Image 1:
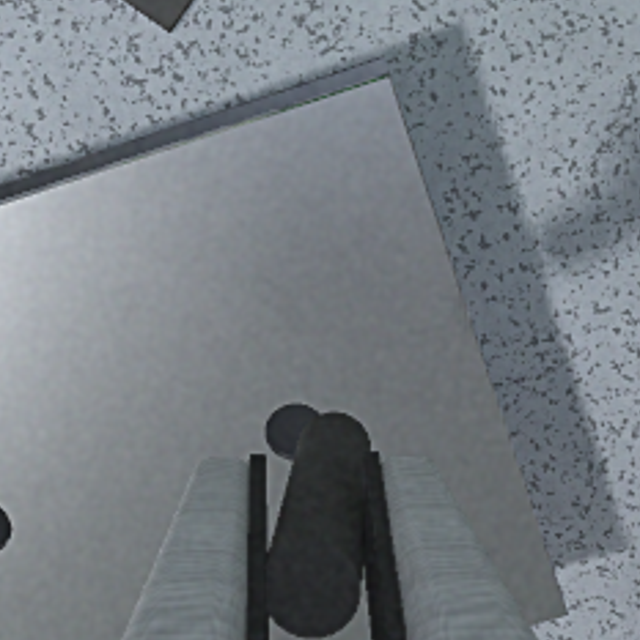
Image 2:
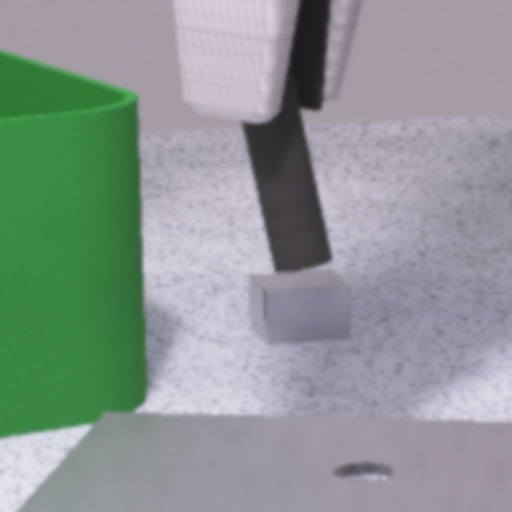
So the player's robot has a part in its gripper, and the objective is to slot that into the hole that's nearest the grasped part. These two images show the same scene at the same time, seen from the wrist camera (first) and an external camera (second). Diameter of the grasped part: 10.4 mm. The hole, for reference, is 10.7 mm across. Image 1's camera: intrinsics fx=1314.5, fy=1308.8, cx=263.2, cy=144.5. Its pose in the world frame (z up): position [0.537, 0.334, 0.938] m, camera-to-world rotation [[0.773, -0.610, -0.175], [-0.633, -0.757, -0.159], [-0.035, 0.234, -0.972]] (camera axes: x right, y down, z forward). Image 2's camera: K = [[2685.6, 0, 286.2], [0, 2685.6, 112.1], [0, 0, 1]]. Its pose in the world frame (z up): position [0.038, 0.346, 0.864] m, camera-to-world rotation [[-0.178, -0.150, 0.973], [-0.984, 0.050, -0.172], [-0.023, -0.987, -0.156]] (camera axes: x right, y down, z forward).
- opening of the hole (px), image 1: (296, 432)
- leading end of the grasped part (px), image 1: (334, 447)
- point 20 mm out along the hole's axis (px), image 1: (294, 489)
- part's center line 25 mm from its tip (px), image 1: (324, 504)
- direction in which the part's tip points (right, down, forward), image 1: [0.10, -0.05, 0.99]
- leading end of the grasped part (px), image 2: (303, 264)
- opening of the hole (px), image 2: (364, 471)
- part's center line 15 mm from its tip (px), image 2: (285, 181)
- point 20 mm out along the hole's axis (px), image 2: (362, 357)
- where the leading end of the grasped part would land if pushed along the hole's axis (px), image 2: (307, 453)
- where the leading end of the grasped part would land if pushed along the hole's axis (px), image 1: (331, 355)
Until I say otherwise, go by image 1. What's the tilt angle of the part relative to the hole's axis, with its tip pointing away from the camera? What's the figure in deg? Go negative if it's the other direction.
10
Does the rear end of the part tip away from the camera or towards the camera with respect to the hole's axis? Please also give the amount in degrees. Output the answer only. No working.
10 degrees towards
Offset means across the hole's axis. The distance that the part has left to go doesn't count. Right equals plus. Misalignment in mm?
5.9 mm
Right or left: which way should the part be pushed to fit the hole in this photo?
It should be pushed to the left.
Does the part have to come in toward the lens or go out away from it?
out
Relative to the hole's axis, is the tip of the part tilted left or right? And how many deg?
4 degrees right
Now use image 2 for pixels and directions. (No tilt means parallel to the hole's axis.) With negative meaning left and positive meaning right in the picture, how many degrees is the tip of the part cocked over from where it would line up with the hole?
11°
